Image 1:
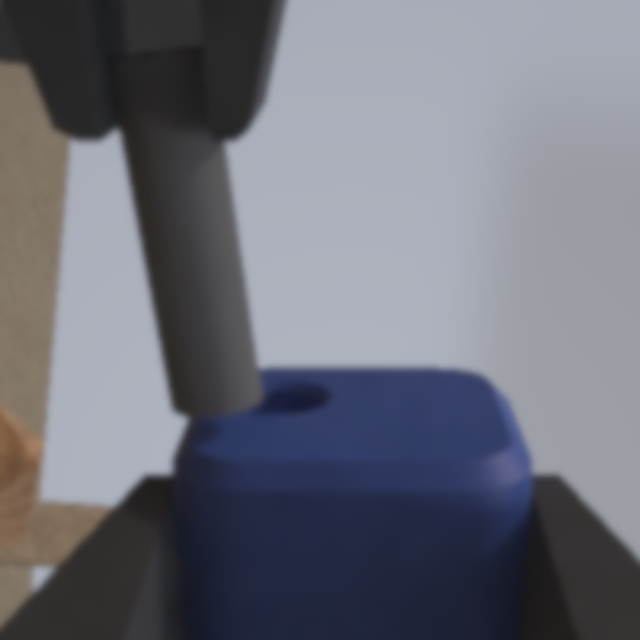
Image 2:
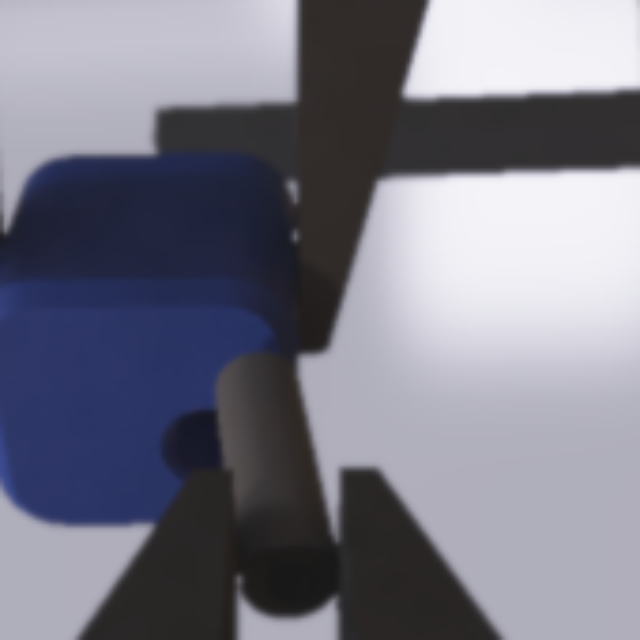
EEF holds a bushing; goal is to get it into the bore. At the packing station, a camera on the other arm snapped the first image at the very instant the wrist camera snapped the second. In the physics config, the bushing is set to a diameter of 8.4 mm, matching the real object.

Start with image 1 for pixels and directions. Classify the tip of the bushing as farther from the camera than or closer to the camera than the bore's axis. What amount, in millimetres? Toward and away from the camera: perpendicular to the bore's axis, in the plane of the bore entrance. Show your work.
Image 1: tip at x=216, y=401, bore at x=279, y=396
Image 2: tip at x=258, y=389, bore at x=211, y=448
Let g be the gap along the axis, d the offset away from image 1's camera, and s the offset to the right in image 1
s ≈ -5.9 mm
In image 1 it looks -0.3 mm out along the axis: 0.95 g + 0.32 d + 0.01 s = -0.3
In image 2 it looks -6.1 mm out along the axis: 0.58 g + 0.8 d + 0.16 s = -6.1
Solving: g = 2.5 mm, d = -8.3 mm
Final answer: 8.3 mm closer
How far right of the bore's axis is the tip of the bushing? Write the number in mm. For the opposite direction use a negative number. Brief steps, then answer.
Tip at x=216, y=401, bore at x=279, y=396
Gap along the axis ≈ 2.6 mm
Pushed straight in, it lands at x=218, y=428
Its miss has a component of 62.7 px left
Scale that way ≈ 10.55 px/mm
Offset = 62.7 / 10.55 = 5.9 mm
Final answer: -5.9
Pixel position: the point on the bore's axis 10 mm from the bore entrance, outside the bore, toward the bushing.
x=276, y=295
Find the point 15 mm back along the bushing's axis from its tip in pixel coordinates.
x=188, y=232
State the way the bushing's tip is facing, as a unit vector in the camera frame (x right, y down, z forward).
[0.10, 0.89, 0.45]
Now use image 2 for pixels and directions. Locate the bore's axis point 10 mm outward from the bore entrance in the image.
x=207, y=507
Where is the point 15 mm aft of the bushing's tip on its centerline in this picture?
x=273, y=480
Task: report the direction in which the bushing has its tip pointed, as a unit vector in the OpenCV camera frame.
[-0.10, -0.64, 0.76]
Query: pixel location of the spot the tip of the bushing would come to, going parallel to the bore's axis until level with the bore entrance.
x=258, y=375
